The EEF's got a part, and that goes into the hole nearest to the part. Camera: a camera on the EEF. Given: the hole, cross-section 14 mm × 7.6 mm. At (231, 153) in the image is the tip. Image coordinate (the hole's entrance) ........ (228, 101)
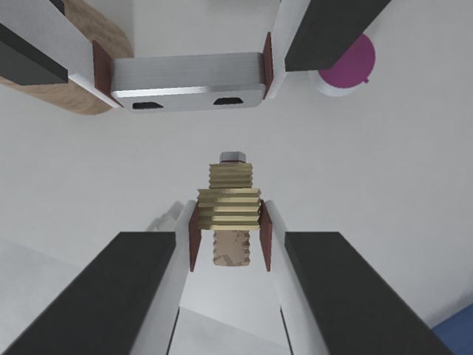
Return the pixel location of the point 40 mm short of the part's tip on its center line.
(231, 243)
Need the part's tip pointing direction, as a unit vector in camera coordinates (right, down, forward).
[0.00, -0.99, 0.15]
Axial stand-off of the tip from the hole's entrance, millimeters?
25 mm
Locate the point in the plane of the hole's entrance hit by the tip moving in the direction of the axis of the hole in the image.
(228, 99)
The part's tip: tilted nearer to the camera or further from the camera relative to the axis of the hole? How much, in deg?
Further, 3.4°
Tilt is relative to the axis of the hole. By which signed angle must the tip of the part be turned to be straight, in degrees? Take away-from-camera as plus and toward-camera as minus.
-3.4°
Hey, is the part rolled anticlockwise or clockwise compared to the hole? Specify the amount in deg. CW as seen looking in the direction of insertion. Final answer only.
Anticlockwise, 9.4°
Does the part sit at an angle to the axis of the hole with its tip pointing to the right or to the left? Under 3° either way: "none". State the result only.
Right
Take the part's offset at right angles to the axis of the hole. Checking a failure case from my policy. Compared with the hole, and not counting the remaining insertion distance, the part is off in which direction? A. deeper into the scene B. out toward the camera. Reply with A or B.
B
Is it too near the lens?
Yes
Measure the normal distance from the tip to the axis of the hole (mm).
2 mm
